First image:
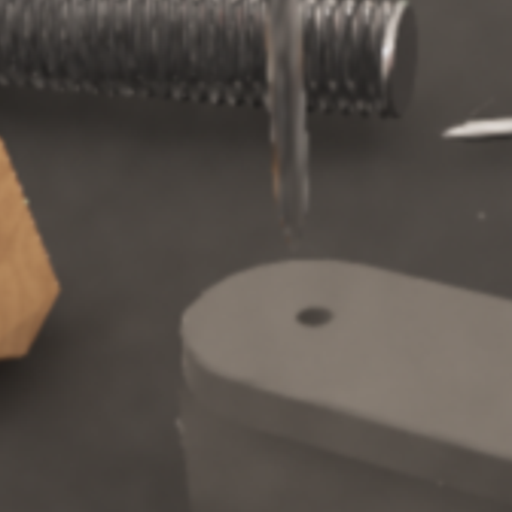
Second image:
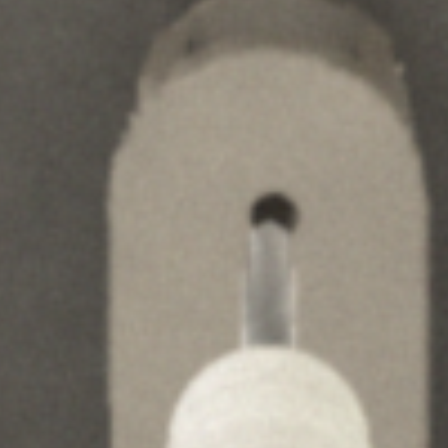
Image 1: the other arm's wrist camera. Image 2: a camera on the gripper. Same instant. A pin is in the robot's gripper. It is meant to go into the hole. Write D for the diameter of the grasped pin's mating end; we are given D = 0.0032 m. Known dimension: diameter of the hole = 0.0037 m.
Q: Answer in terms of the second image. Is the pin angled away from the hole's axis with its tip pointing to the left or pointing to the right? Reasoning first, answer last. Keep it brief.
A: Tip at x=268, y=223
30 mm back along its center line: x=268, y=406
If it were straight, that would be at x=252, y=405
The difference has a component of 16.1 px to the right
At about 18.19 px/mm, that's 16.1 / 18.19 = 0.9 mm
Its tail end leans asin(0.9 / 30) = 2° that way, so its tip points to the left
Final answer: Left
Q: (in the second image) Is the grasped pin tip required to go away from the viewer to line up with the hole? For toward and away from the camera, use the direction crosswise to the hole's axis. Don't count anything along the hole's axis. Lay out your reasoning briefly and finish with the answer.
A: The second image: tip at x=268, y=223, hole at x=274, y=216
The first image: tip at x=293, y=250, hole at x=314, y=316
Let g be the gap along the axis, d the offset away from the second image's camera, and s the offset to the right in the second image
s ≈ -0.3 mm
In the second image it looks 0.5 mm out along the axis: 0.32 g + 0.95 d = 0.5
In the first image it looks 6.6 mm out along the axis: 0.86 g - 0.31 d + 0.41 s = 6.6
Solving: g = 7.1 mm, d = -1.9 mm
Final answer: Yes
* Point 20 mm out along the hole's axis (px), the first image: x=304, y=133
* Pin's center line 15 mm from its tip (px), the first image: x=287, y=108
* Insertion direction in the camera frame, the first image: [0.00, 0.86, 0.51]
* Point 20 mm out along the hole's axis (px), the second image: x=265, y=317
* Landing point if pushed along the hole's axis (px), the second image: x=271, y=192
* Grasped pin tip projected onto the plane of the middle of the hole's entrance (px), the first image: x=297, y=313
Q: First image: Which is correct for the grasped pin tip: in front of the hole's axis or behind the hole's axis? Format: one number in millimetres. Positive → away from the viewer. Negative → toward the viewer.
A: 0.8
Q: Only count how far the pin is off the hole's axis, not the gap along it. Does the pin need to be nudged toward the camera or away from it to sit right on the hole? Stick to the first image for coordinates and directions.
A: Toward it
